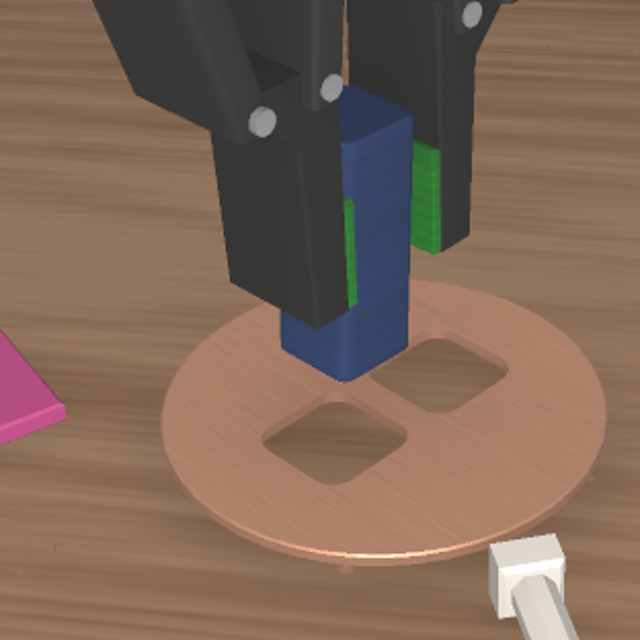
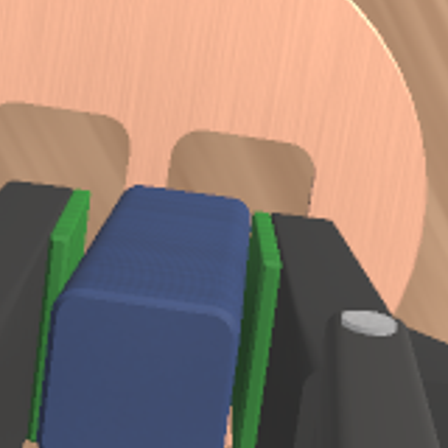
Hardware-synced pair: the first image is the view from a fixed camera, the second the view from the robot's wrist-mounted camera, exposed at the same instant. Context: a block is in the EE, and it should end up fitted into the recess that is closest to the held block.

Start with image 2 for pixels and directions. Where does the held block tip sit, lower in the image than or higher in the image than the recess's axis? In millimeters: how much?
3 mm lower

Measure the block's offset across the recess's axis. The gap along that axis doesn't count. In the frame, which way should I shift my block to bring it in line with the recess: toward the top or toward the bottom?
top

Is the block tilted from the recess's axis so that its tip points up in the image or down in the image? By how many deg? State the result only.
1° down

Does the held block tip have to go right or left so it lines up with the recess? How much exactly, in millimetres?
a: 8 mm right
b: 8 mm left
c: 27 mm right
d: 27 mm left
a

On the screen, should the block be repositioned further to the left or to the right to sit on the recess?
It should be repositioned further to the right.

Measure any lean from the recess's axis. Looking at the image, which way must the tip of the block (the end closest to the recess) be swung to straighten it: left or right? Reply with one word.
left

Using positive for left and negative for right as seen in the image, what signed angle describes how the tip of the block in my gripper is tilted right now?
-4°

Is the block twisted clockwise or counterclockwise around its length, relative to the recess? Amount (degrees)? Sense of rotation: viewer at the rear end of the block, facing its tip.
1° counterclockwise

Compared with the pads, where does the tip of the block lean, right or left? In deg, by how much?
4° right

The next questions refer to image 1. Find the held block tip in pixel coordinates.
(344, 347)

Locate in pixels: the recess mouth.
(334, 437)

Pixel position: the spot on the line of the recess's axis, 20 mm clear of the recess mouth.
(330, 351)

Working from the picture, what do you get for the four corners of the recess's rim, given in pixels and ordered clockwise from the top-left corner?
(250, 439), (335, 385), (418, 435), (333, 492)

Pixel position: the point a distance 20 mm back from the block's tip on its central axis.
(344, 257)

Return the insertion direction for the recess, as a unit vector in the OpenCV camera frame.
[0.03, 0.85, 0.53]

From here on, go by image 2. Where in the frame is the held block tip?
(179, 254)

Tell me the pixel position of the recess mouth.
(236, 207)

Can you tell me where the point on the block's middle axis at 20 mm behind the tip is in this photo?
(165, 297)

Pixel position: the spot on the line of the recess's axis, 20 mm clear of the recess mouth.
(240, 241)

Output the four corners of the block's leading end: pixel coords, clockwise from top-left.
(126, 186), (248, 203), (231, 320), (111, 304)

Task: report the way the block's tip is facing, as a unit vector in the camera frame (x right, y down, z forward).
[0.02, -0.14, 0.99]

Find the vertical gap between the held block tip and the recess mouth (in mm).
14

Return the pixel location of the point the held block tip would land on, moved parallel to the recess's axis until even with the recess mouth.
(181, 228)

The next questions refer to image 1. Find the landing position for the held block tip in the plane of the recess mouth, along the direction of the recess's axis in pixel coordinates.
(347, 407)

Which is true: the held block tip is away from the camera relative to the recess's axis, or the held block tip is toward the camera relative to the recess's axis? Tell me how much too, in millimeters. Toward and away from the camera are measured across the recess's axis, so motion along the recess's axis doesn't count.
9 mm away
